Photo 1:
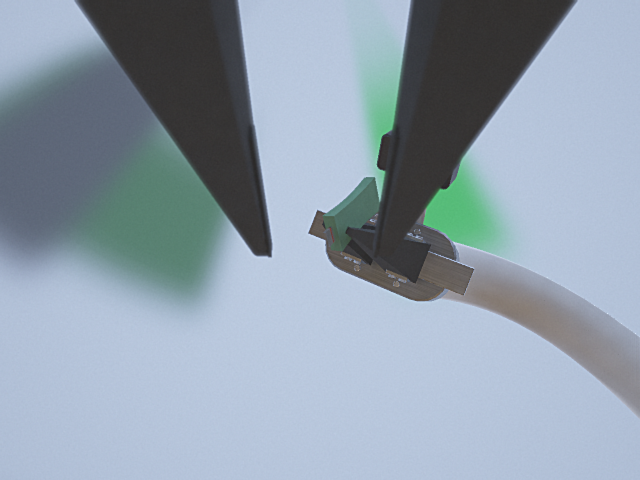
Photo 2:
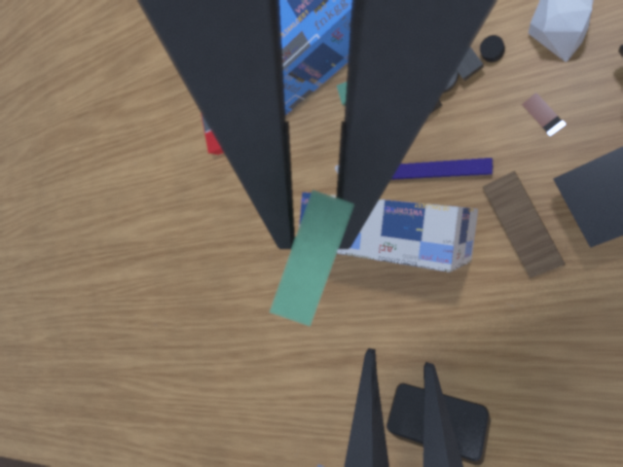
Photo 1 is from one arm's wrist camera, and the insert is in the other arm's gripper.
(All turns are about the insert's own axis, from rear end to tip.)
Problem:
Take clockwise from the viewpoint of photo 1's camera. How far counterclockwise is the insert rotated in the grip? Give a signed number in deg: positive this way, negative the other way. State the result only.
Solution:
19

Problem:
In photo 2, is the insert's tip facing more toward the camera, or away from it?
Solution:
away

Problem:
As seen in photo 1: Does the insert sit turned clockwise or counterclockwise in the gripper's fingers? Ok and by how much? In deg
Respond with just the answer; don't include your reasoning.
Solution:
counterclockwise, 19°

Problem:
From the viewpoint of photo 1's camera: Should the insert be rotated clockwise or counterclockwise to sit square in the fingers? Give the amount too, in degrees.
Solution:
clockwise, 19°
